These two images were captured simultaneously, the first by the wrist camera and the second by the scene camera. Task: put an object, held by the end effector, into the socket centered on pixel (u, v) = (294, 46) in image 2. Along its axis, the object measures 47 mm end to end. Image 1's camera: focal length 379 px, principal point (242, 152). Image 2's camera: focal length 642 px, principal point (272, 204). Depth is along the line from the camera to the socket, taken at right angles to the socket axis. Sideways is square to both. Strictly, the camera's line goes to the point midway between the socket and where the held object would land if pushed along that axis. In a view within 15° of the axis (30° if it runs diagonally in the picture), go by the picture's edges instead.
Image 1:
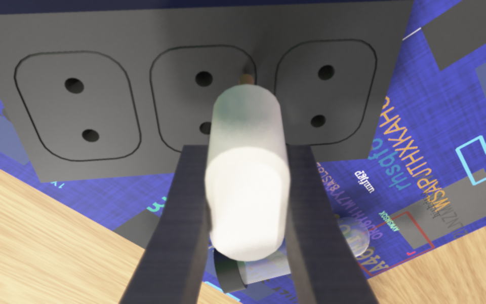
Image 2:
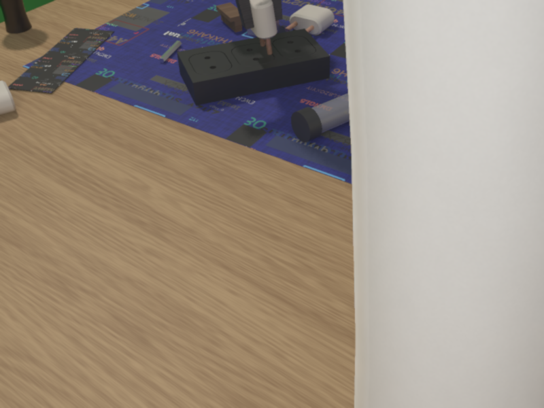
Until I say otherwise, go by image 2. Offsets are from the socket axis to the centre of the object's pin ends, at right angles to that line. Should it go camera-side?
No.
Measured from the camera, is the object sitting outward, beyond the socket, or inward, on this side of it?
Inward
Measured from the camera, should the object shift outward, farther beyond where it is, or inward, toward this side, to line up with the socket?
Outward
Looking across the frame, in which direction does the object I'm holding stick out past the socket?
To the left.
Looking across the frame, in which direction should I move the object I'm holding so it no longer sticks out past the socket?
To the right.
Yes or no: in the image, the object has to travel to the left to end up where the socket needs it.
No
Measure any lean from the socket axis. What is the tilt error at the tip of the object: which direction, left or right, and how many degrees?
Right, 7°
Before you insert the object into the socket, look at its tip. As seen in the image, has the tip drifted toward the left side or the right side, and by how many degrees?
The right side, 7 degrees
